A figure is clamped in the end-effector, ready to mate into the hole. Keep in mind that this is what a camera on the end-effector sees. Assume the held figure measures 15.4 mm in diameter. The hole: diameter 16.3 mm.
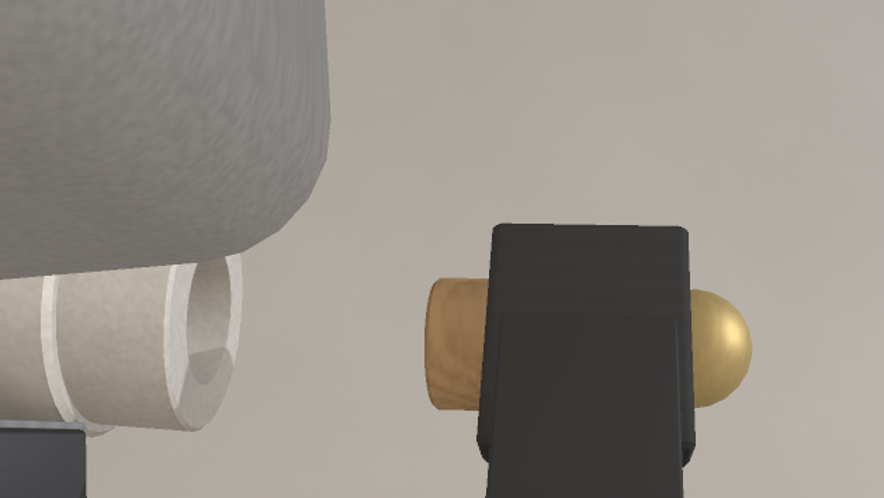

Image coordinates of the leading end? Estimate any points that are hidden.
(436, 343)
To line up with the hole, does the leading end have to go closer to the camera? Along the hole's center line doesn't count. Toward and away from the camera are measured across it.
No
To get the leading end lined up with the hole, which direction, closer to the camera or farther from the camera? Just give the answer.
Farther
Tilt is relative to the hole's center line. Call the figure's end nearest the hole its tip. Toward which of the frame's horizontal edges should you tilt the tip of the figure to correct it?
Toward the top edge
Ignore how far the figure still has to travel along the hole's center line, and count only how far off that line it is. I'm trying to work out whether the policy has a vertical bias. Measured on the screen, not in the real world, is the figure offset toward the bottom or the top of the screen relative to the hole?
Bottom
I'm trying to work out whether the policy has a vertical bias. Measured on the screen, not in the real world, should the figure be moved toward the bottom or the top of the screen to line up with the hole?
Top
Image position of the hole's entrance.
(210, 315)
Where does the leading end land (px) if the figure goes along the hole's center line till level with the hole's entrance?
(202, 322)
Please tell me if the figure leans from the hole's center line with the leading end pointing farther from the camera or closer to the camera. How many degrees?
Farther, 8.3 degrees
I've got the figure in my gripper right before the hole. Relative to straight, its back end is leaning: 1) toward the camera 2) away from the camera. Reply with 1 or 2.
1
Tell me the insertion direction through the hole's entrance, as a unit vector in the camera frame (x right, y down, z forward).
[-0.99, -0.09, -0.12]
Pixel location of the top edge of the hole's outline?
(216, 245)
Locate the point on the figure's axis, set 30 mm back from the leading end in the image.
(693, 349)
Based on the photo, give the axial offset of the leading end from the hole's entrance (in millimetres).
26.2 mm
